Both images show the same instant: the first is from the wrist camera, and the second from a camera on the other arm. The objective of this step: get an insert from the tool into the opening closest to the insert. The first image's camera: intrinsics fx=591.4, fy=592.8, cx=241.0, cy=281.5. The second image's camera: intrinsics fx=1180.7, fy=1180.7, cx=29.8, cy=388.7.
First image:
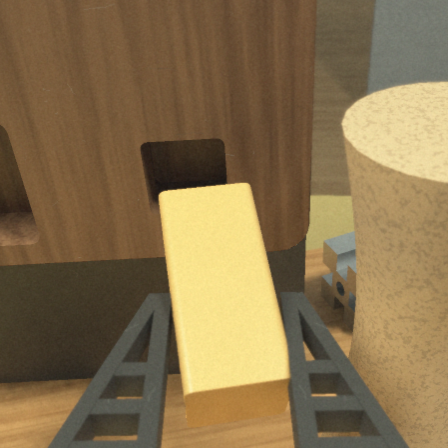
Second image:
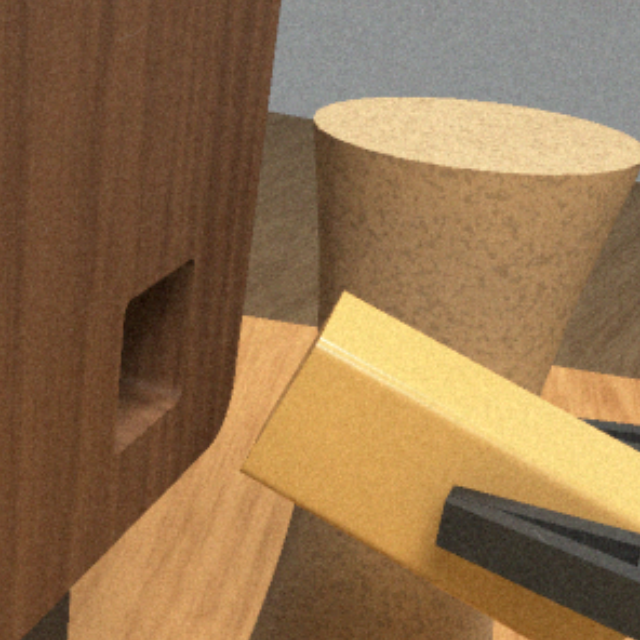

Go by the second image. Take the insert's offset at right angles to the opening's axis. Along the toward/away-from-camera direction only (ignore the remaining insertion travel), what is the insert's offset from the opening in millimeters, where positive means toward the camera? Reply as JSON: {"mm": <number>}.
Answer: {"mm": -5}
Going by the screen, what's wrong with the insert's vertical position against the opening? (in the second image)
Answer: It's high
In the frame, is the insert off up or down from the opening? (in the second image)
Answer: up
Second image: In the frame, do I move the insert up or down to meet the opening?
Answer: down
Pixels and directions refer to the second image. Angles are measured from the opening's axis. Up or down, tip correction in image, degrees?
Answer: Down 15°
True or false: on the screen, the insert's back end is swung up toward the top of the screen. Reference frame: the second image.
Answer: False
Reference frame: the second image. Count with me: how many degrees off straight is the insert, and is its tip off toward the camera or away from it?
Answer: 16 degrees, toward the camera.
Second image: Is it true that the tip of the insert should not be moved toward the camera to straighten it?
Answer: Yes
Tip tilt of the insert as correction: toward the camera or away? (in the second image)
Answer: As correction, the tip should be tilted 16° away from the camera.
